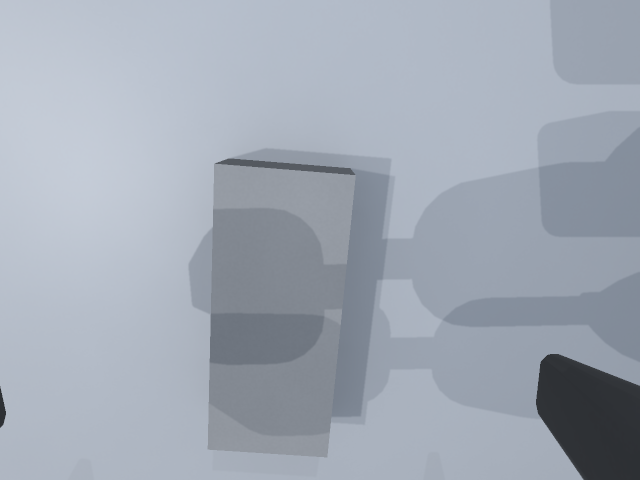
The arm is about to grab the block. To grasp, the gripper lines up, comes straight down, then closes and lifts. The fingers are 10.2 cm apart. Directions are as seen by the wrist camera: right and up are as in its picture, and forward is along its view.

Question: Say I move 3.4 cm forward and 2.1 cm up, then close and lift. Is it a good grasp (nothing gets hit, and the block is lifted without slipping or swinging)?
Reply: Yes.

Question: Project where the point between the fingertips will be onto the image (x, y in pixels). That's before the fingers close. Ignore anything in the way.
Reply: (284, 267)
